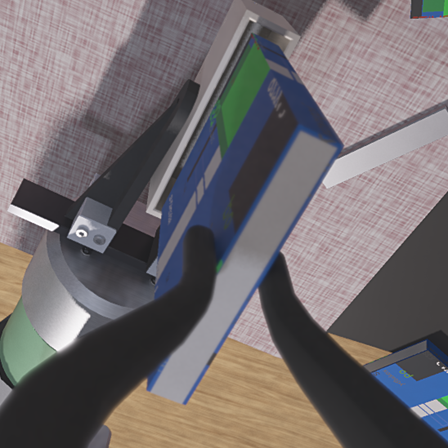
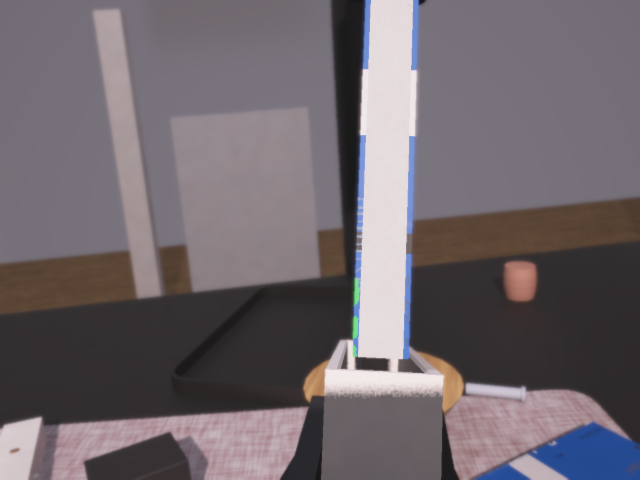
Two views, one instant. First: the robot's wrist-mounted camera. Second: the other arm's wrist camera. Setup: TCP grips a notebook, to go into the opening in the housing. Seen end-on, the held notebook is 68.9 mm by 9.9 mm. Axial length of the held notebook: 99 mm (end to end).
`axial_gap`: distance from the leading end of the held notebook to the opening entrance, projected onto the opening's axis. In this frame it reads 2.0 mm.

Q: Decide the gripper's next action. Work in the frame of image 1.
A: It's lined up and straight, so push it straight in.
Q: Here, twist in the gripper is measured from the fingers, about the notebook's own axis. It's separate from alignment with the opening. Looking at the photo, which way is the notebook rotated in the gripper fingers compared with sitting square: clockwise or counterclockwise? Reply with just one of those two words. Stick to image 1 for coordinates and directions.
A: clockwise
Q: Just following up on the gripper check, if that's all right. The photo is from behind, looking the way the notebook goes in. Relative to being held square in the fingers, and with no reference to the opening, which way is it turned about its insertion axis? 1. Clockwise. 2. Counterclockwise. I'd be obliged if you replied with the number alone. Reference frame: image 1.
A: 1
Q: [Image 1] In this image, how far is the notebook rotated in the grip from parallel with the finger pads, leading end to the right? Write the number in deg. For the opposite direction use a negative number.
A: 0
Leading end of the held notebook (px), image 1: [217, 131]
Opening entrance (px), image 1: [218, 129]
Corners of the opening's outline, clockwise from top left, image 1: [249, 19], [290, 40], [191, 225], [154, 209]
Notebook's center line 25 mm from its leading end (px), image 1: [220, 157]
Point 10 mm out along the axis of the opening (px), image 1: [220, 138]
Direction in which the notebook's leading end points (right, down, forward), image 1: [0.00, -0.43, 0.90]
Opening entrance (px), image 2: [376, 352]
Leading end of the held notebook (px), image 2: [375, 343]
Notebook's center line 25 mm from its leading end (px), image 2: [378, 237]
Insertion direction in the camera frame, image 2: [-0.04, 0.99, -0.10]
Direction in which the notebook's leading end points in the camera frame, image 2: [-0.04, 0.99, -0.10]
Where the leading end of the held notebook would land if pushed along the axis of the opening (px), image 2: [374, 352]
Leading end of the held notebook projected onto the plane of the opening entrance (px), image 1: [216, 130]
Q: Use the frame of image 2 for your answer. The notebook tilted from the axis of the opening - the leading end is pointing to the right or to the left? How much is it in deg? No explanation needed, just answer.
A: 0°
